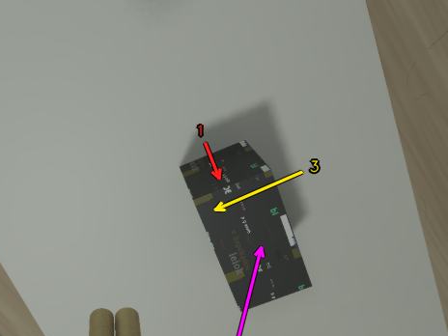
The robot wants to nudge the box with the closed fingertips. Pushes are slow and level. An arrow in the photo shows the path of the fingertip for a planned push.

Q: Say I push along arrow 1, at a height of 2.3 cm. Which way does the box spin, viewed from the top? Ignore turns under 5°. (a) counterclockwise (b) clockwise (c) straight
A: c
